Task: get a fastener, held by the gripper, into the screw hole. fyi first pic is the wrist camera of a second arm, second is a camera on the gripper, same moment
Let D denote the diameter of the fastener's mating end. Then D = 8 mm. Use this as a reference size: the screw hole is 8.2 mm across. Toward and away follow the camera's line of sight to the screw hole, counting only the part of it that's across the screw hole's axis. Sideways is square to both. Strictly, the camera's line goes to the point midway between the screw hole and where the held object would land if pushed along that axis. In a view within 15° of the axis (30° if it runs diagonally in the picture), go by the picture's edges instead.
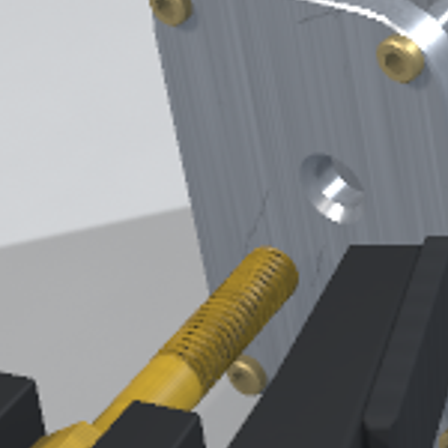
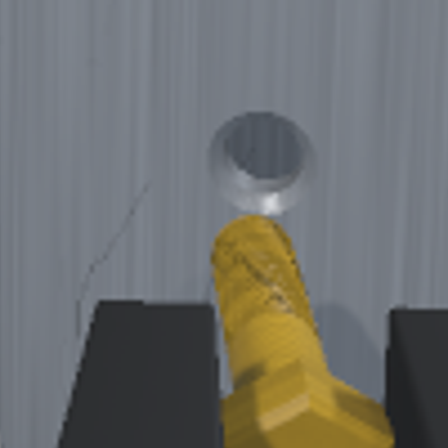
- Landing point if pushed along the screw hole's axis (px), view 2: (265, 192)
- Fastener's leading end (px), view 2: (252, 253)
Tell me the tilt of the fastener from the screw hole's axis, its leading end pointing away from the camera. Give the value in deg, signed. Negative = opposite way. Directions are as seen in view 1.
11
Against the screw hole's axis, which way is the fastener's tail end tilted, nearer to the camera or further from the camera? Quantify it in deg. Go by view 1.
Nearer, 11°
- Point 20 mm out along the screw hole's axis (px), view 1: (237, 279)
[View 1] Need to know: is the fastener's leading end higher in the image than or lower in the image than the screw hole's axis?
Lower
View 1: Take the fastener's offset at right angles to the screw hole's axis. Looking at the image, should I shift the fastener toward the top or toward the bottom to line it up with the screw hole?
Shift it toward the top of the image.
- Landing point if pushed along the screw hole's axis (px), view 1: (338, 208)
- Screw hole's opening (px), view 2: (261, 163)
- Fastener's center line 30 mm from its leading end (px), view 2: (282, 389)
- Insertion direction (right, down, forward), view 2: [0.16, -0.21, 0.96]
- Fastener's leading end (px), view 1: (273, 271)
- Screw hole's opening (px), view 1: (332, 188)
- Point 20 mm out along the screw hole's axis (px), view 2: (242, 250)
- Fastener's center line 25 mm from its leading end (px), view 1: (167, 389)
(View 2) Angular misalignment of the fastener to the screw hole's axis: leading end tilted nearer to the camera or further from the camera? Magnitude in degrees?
Further, 7°
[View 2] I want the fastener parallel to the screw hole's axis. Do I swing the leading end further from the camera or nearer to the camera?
Nearer
